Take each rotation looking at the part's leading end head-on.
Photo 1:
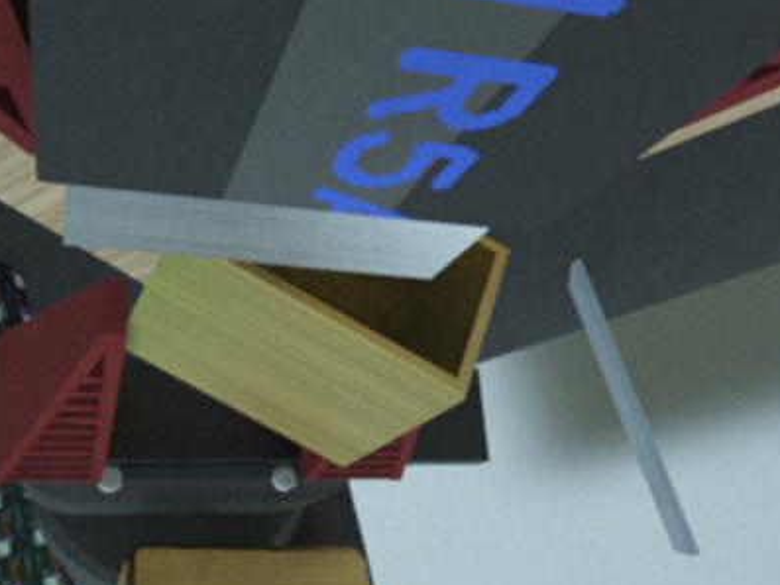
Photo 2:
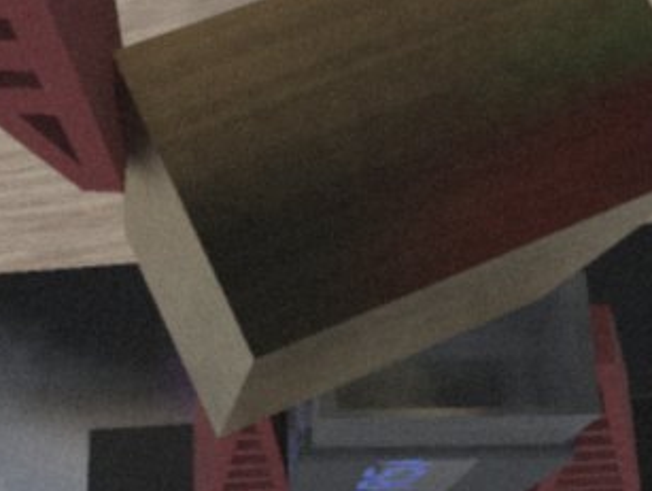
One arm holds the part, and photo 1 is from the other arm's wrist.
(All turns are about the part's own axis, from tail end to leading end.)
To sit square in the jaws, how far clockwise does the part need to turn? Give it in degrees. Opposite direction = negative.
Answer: -27
